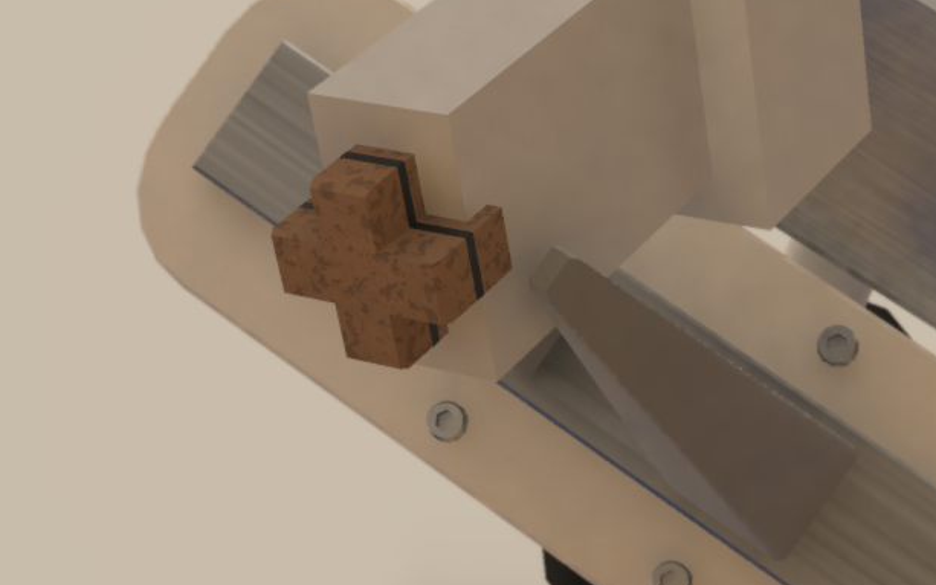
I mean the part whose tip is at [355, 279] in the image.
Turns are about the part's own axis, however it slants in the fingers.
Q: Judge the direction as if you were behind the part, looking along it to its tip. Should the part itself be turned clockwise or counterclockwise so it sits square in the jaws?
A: Counterclockwise
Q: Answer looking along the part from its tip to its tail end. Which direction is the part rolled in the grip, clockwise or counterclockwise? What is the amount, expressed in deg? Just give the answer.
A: 26 degrees counterclockwise
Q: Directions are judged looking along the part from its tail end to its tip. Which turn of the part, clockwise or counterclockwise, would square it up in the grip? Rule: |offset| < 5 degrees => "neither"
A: Counterclockwise
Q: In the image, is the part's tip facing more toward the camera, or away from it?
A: Toward
